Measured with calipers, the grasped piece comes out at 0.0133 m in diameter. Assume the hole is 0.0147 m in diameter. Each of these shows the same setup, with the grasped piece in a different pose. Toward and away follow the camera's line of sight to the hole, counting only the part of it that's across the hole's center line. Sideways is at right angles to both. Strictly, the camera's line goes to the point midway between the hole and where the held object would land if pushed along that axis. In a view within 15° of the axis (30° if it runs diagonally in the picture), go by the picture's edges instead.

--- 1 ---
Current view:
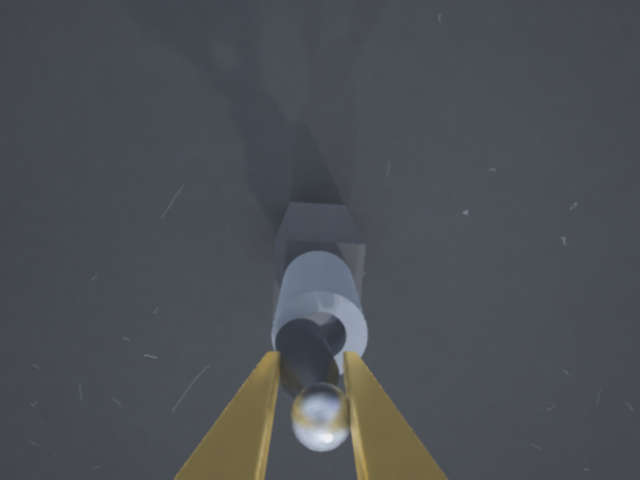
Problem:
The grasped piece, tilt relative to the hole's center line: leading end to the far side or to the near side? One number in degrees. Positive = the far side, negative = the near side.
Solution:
0.9
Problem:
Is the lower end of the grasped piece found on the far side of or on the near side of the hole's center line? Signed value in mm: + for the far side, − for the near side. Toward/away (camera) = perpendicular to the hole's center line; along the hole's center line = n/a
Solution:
0
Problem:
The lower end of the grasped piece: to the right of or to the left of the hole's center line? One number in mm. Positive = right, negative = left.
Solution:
-5
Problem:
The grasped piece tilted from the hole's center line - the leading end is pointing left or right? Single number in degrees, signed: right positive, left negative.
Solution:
-10.0
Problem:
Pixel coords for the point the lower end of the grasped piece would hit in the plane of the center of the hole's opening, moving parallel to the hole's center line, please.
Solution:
(299, 335)

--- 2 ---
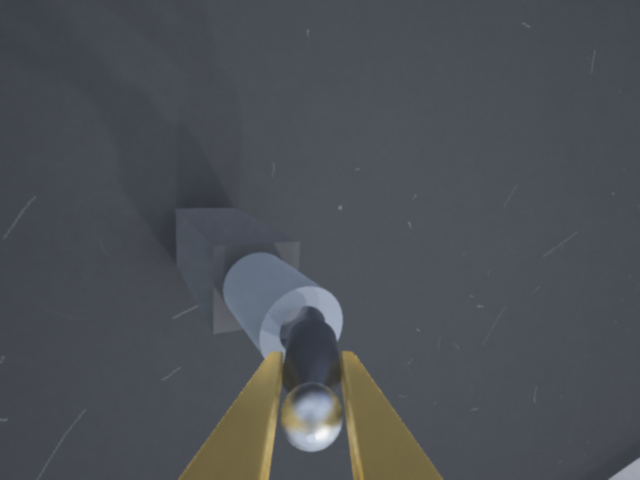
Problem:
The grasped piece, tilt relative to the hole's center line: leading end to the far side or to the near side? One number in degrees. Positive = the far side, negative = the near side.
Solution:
18.8
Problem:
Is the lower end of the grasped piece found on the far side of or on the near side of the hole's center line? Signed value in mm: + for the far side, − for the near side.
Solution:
-2
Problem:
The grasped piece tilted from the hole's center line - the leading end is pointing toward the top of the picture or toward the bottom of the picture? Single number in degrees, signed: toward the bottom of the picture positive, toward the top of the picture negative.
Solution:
-19.4
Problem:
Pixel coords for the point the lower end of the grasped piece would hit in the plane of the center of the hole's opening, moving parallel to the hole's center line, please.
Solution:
(298, 328)

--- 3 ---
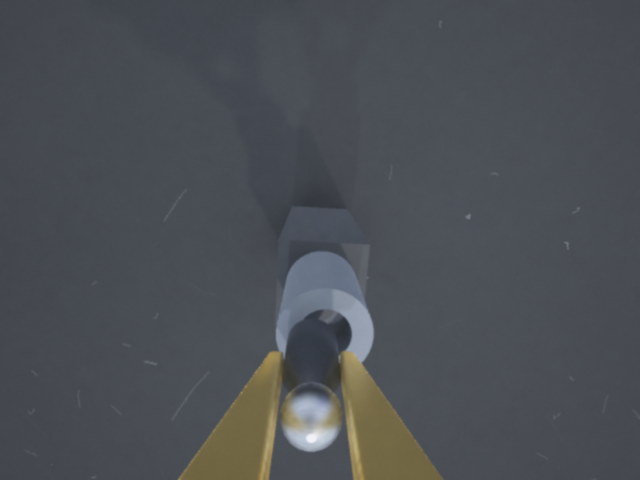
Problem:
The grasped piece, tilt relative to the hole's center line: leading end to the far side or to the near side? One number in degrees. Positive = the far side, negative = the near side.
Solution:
0.0
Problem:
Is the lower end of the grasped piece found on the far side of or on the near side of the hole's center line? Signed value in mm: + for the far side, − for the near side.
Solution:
1
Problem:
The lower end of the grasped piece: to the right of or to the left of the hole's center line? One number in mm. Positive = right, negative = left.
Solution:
-4
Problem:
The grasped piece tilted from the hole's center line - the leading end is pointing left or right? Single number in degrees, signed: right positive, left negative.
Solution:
0.0
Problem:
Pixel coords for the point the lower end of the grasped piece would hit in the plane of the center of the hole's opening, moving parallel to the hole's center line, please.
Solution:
(311, 339)

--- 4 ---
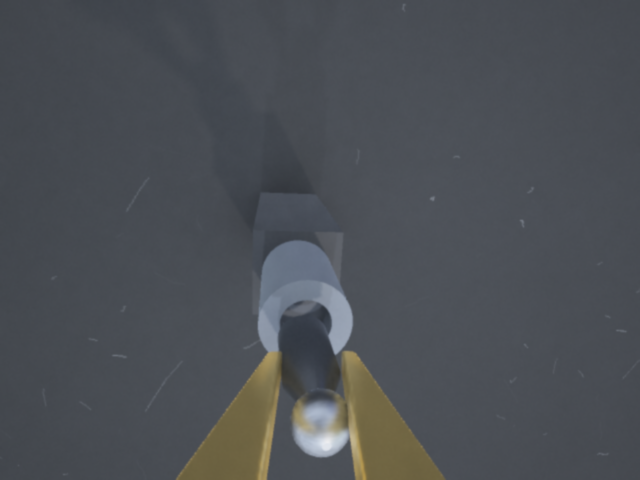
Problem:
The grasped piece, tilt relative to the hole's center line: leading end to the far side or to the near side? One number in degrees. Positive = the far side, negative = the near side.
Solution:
-3.0
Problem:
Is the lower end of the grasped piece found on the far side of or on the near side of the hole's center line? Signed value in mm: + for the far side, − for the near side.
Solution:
1
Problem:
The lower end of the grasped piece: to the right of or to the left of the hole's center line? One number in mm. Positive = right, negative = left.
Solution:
-1
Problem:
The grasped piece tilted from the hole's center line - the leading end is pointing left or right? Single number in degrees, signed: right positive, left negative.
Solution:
-2.3
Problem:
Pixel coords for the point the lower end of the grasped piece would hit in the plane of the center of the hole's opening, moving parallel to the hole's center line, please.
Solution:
(301, 328)
